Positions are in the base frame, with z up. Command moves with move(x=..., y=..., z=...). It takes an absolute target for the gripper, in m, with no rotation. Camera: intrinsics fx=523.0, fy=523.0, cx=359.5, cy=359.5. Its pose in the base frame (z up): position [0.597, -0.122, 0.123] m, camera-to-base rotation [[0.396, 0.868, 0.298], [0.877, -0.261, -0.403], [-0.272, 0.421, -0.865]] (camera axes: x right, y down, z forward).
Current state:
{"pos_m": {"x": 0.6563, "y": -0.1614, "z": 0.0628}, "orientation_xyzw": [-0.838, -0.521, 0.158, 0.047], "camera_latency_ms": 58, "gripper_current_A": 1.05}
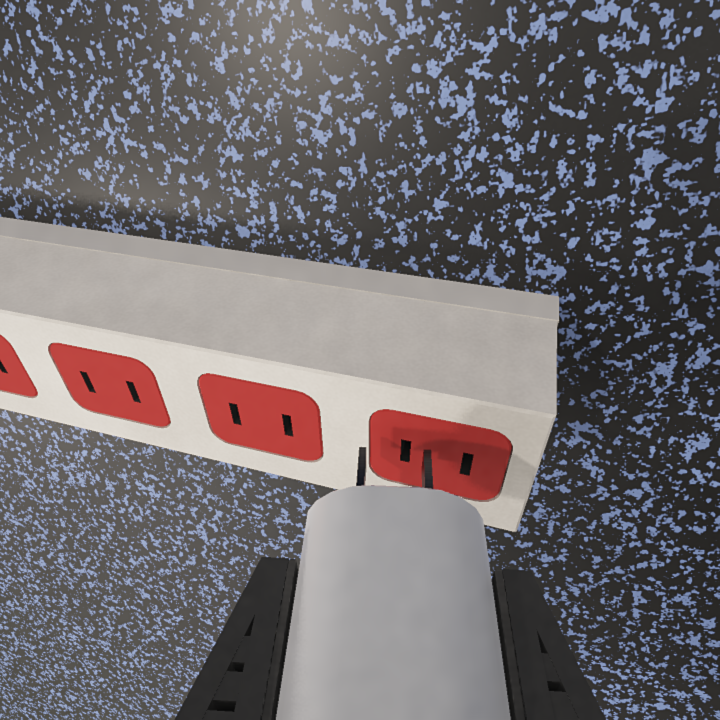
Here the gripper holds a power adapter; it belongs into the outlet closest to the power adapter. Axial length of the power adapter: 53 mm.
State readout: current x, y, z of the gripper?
{"x": 0.6563, "y": -0.1614, "z": 0.0628}
